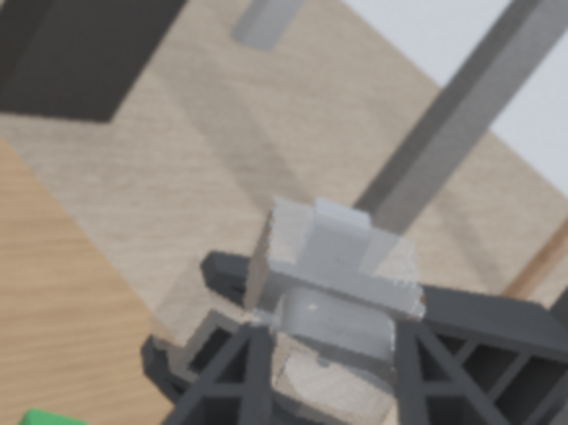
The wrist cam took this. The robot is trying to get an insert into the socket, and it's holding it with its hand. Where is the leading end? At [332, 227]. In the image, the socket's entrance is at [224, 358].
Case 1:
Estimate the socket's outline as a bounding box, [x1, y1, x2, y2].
[185, 325, 262, 391]

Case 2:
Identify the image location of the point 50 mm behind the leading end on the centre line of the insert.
[333, 412]

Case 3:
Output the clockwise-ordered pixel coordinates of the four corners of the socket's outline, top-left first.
[217, 325], [262, 349], [231, 391], [185, 368]

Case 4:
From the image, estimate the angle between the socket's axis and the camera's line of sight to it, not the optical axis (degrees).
32°

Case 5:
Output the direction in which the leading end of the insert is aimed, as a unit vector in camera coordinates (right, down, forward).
[0.00, -0.50, 0.86]

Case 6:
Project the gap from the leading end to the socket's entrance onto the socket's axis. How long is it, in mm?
1.9 mm

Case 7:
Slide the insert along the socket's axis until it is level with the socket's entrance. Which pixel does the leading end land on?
[329, 223]

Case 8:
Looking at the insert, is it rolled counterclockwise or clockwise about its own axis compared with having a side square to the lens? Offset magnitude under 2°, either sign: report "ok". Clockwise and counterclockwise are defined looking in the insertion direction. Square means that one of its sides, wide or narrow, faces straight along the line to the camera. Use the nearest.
Clockwise

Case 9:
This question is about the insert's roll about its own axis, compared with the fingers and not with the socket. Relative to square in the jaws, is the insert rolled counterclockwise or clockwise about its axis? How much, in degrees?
Clockwise, 21°

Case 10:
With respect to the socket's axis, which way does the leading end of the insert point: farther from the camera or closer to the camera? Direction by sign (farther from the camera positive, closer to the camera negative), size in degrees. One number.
-1

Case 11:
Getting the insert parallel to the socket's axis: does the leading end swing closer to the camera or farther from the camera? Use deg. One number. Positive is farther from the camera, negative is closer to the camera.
1

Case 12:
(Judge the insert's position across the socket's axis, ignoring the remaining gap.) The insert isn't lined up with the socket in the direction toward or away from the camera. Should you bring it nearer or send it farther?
Farther

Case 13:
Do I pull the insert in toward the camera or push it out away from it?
Push it out away from the camera, 17.2 mm.

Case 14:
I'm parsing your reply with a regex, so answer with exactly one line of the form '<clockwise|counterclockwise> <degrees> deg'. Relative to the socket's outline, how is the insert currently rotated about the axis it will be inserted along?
counterclockwise 17 deg
